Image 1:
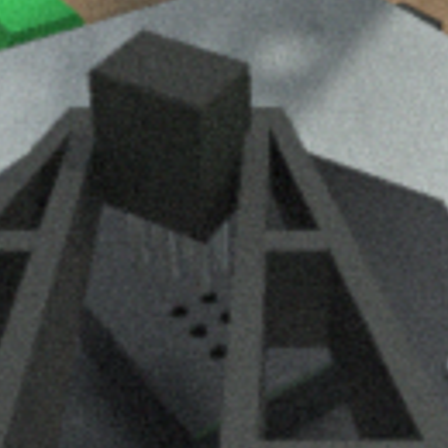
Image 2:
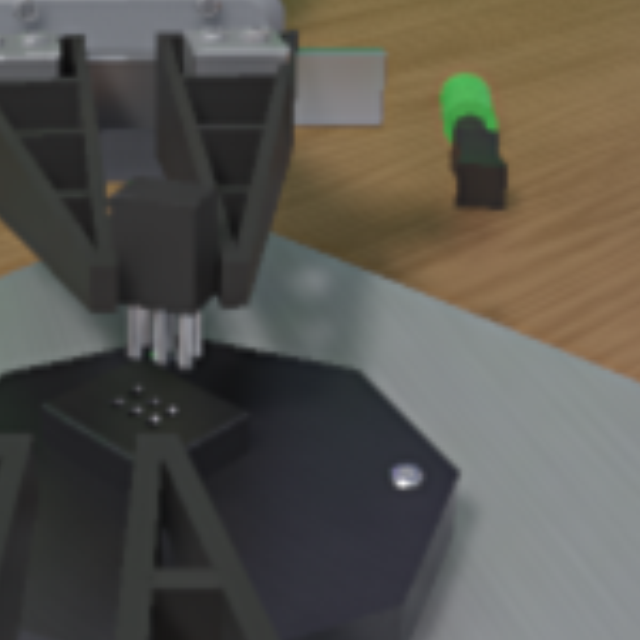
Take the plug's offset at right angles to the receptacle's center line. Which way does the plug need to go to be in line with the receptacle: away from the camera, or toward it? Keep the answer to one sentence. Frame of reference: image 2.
It needs to go toward the camera.

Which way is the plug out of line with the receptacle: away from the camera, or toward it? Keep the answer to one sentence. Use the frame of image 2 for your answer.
It is out of line away from the camera.

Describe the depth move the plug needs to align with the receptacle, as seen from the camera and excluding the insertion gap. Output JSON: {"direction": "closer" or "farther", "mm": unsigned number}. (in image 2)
{"direction": "closer", "mm": 0.8}

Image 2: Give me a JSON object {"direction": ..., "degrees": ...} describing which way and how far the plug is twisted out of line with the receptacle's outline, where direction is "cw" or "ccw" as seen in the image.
{"direction": "ccw", "degrees": 24}

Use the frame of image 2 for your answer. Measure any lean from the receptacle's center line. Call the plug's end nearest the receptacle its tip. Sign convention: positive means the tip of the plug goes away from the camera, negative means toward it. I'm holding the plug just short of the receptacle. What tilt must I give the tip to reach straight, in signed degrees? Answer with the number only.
3

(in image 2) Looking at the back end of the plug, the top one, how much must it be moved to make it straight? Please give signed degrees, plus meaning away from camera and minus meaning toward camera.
-3°

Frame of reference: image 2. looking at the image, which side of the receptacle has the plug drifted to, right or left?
right

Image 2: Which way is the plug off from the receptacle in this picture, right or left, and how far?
Right, 3.1 mm

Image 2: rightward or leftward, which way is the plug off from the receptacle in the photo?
rightward

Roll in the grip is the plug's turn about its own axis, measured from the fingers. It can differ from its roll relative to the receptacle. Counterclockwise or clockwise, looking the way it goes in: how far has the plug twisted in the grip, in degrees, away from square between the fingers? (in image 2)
clockwise, 29 degrees
